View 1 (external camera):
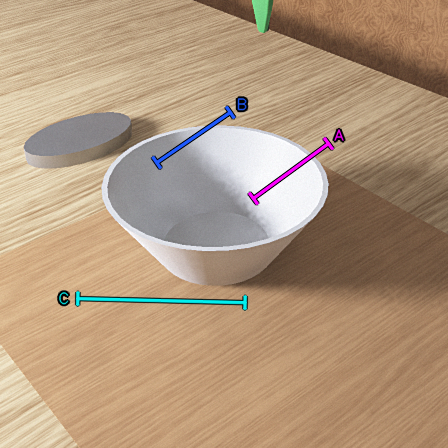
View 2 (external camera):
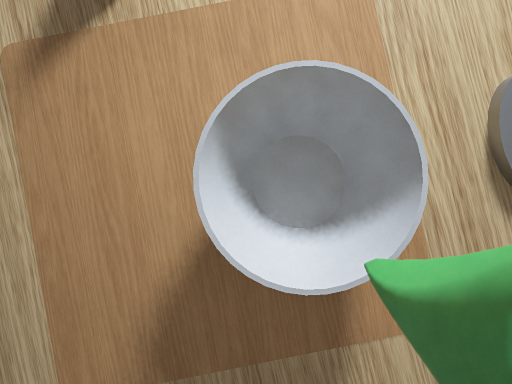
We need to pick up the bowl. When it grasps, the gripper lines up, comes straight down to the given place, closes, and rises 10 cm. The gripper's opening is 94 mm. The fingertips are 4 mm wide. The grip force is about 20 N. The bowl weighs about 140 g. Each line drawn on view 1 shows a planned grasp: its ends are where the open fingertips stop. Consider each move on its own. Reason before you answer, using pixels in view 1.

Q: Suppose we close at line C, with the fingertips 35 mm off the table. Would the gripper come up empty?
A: Open fingertips: (77, 298) and (245, 302)
Way in: clear.
Between the pads: nothing. They close 17 mm to the side of it.
Answer: Yes

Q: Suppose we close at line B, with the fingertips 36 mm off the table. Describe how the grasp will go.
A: Open fingertips: (156, 162) and (230, 112)
Way in: a finger hits the bowl at (152, 138).
Answer: A finger hits the bowl on the way in.
